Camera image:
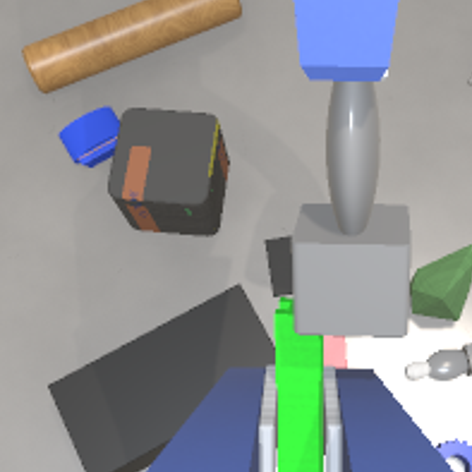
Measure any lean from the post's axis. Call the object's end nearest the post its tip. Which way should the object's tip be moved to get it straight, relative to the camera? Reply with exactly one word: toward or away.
toward
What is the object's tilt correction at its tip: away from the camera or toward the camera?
The tip needs 5° toward the camera.
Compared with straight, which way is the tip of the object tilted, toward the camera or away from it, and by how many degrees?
Away from the camera, 5°
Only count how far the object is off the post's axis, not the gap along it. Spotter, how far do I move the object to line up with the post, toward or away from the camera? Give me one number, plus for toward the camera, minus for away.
-3.7 mm
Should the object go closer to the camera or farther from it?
Farther
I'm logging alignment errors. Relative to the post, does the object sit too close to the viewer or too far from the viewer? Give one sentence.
It sits too close to the viewer.
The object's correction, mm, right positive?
-7.7 mm
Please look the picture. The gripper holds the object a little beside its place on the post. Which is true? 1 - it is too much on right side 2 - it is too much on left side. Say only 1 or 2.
1
